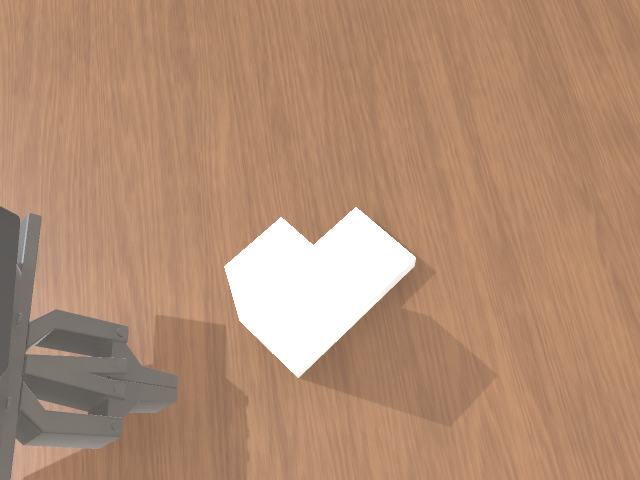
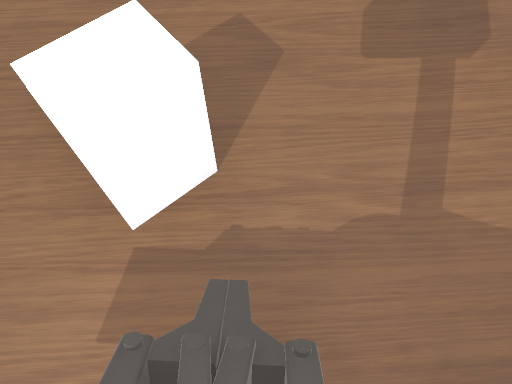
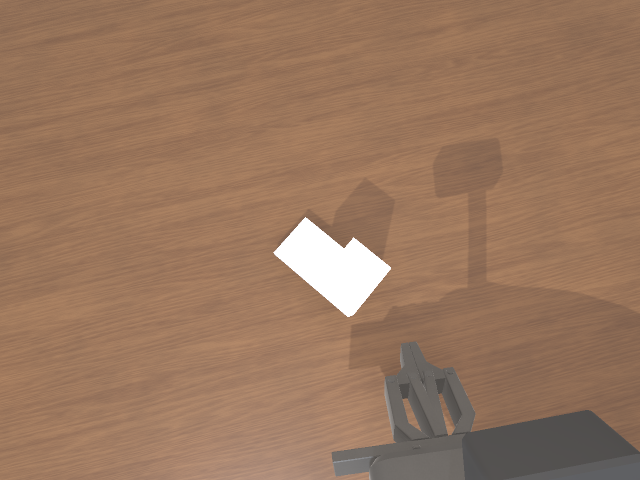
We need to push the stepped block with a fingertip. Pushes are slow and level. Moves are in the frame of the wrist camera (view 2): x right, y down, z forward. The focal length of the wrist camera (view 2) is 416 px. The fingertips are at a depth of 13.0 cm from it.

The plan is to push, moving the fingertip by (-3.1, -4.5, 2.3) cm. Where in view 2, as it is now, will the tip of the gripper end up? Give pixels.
(149, 166)

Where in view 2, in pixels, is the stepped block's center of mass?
(125, 122)

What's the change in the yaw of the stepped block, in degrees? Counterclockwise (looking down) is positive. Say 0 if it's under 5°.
0
